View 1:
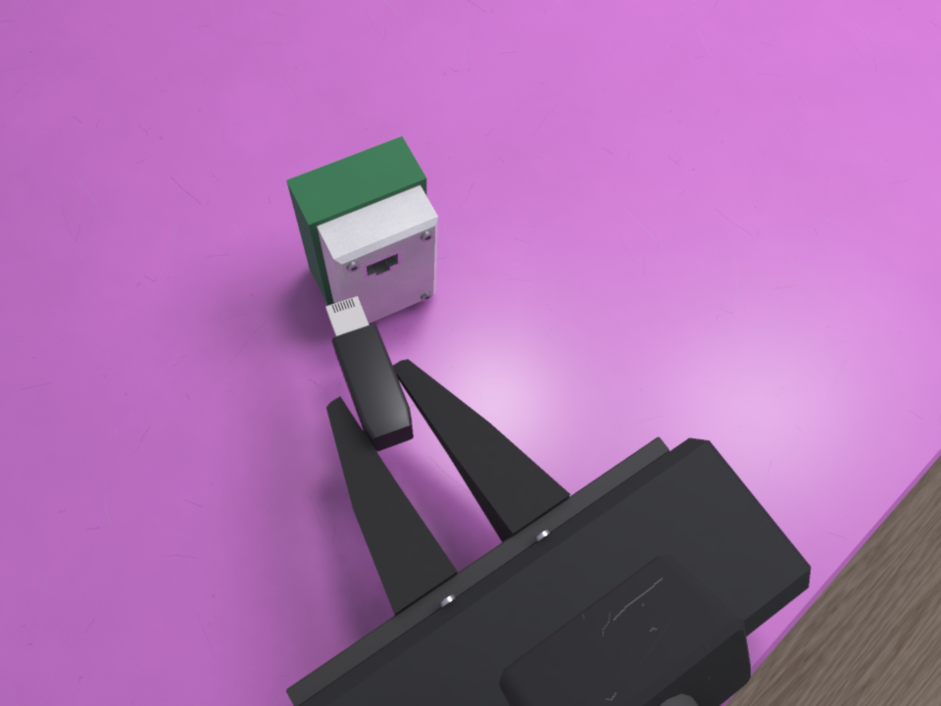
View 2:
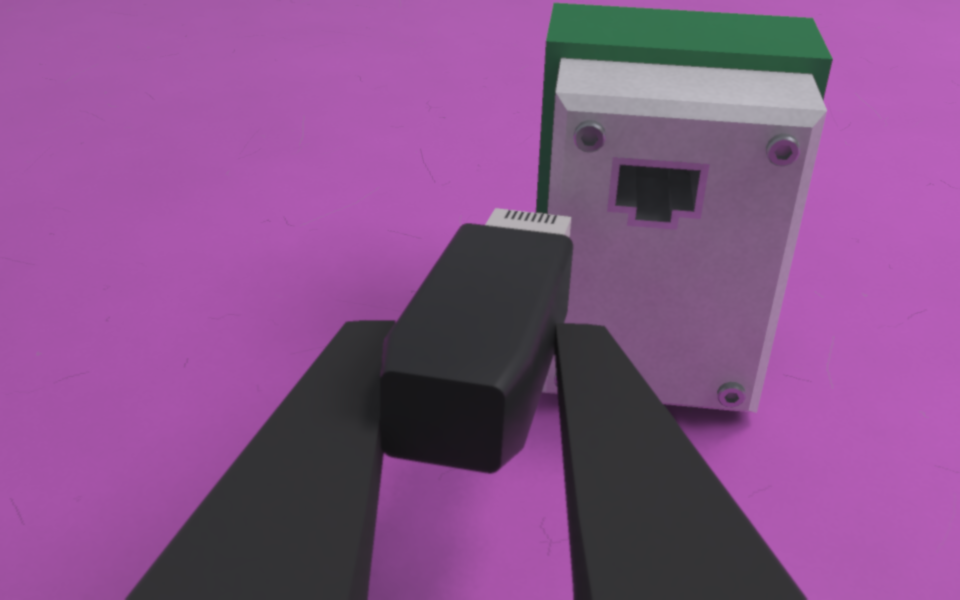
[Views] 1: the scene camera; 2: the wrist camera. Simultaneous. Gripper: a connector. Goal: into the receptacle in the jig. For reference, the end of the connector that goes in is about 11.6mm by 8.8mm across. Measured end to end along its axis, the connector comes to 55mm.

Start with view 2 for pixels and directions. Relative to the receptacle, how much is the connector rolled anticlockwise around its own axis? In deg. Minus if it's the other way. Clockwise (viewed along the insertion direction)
0
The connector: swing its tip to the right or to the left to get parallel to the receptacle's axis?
Left
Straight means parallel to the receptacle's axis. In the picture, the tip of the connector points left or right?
right
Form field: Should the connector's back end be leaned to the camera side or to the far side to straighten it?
The back end should be leaned 9° to the far side.
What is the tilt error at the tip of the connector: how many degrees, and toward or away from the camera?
9° away from the camera
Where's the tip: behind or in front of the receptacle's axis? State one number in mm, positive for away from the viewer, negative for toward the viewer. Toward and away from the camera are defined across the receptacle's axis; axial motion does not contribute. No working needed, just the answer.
5.4
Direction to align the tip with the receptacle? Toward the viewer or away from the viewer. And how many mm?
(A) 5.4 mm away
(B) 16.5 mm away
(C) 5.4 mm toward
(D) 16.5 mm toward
C
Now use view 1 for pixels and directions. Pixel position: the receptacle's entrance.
[382, 264]
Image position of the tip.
[342, 306]
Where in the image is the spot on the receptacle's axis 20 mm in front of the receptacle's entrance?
[406, 310]
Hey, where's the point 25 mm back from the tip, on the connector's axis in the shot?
[364, 363]
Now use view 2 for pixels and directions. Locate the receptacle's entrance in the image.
[657, 188]
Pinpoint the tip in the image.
[531, 232]
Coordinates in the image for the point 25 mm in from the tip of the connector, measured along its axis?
[499, 300]
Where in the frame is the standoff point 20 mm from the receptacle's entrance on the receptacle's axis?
[660, 256]
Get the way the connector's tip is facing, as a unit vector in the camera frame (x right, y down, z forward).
[0.22, -0.42, 0.88]
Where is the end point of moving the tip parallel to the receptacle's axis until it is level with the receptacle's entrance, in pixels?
[534, 213]
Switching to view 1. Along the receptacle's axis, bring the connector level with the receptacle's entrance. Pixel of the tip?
[336, 292]
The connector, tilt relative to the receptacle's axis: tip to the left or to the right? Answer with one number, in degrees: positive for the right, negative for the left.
4
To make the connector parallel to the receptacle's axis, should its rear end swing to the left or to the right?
Right
